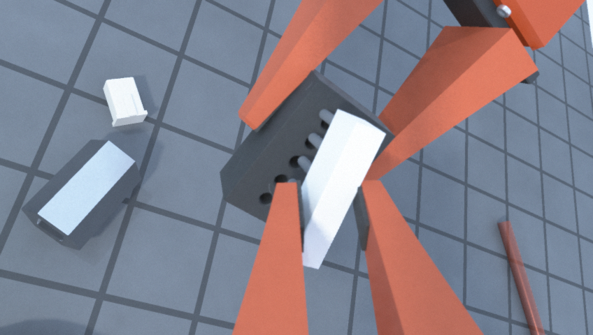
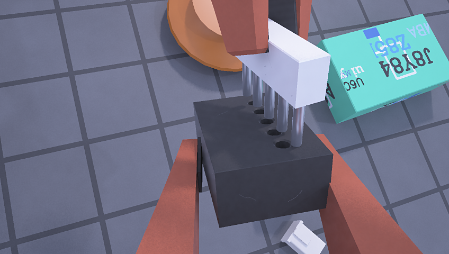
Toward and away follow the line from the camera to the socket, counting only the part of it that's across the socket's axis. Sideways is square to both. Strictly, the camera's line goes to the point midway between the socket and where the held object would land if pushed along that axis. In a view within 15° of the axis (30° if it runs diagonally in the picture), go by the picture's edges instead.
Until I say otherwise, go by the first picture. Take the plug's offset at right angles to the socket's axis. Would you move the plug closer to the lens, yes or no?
No

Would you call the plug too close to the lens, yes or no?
Yes

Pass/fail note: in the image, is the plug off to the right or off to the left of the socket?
Off to the right

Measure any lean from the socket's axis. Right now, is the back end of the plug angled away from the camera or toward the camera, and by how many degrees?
Toward the camera, 3 degrees

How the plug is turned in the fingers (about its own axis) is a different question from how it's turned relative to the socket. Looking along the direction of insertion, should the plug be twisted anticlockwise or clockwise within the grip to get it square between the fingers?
anticlockwise

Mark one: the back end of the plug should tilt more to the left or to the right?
left

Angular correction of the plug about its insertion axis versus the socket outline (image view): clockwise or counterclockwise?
clockwise

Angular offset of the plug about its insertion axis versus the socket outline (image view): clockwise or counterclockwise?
counterclockwise
